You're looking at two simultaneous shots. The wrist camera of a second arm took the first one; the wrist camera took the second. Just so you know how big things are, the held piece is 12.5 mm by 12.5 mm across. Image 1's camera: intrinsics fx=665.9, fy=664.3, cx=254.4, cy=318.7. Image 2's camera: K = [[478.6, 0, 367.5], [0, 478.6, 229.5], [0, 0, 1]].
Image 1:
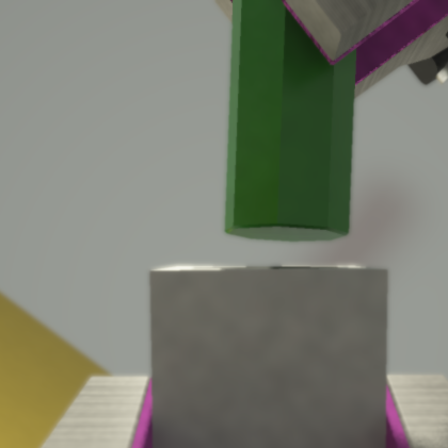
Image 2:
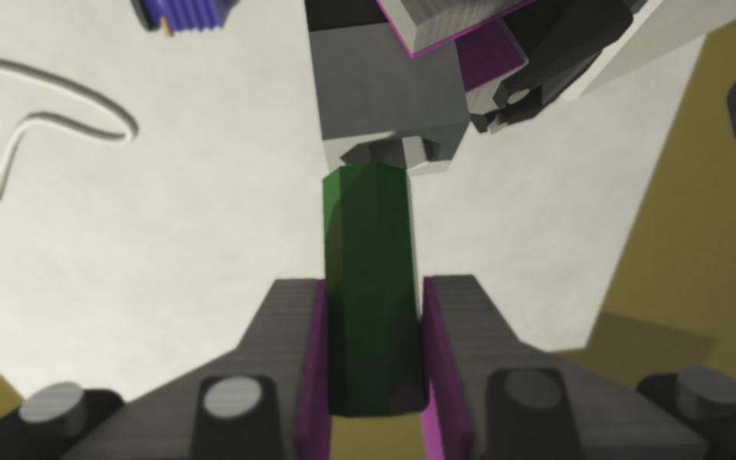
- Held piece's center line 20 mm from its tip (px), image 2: x=374, y=312
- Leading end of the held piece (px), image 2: x=367, y=178
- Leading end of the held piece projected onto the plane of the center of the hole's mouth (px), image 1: x=285, y=266
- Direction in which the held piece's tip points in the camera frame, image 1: [-0.04, 1.00, 0.00]
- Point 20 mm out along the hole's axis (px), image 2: x=413, y=284
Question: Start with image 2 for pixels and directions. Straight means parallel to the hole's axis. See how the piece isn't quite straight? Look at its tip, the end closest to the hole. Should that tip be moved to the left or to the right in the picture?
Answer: Left
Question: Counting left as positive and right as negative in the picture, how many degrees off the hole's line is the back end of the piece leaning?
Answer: 5°
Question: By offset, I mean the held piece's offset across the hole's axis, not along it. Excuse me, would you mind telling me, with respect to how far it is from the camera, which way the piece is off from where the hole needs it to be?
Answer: Too near the camera
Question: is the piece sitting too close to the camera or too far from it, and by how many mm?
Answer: too close to the camera, 2.5 mm
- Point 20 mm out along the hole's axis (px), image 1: x=265, y=63
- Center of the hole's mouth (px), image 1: x=266, y=267
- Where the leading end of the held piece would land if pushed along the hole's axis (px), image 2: x=363, y=157
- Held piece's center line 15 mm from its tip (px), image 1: x=290, y=95
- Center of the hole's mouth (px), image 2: x=392, y=158
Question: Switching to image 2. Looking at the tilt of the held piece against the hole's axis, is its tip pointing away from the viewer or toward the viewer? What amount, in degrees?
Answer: 3° away
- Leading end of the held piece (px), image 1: x=285, y=235
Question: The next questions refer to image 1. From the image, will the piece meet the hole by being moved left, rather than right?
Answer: Yes
